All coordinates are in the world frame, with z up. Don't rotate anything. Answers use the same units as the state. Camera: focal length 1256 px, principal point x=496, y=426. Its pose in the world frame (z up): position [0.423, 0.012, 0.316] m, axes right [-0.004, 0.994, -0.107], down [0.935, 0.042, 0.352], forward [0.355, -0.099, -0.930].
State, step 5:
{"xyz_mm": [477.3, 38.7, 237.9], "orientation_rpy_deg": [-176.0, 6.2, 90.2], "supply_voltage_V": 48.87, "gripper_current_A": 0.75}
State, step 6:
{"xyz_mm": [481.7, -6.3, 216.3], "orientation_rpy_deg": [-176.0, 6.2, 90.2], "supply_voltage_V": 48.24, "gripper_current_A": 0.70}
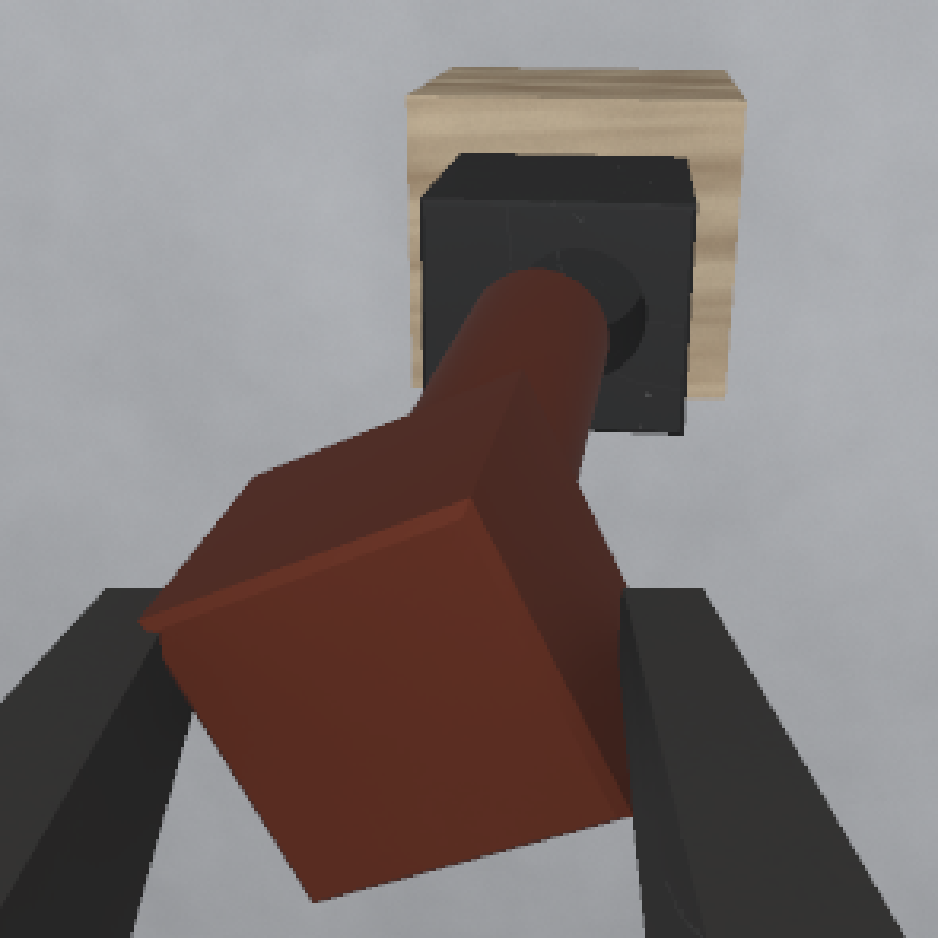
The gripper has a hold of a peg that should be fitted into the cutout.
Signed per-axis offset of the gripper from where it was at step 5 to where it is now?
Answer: [4.4, -45.0, -21.6]
